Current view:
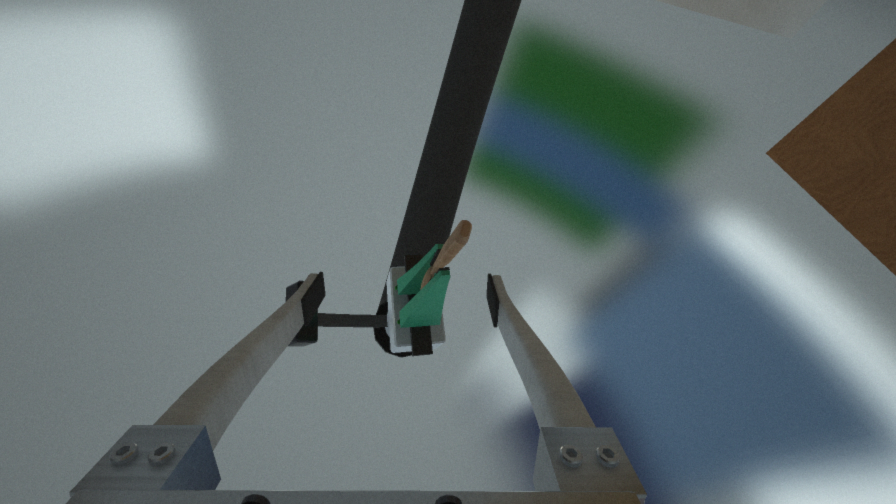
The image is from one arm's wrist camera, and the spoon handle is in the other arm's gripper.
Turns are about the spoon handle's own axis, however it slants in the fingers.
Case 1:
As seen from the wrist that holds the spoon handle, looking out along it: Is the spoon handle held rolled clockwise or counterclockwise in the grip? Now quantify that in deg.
counterclockwise, 24 degrees
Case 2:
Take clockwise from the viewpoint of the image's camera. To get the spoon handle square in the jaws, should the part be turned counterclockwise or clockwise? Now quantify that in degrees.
counterclockwise, 24 degrees
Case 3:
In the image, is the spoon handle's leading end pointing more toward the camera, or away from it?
toward
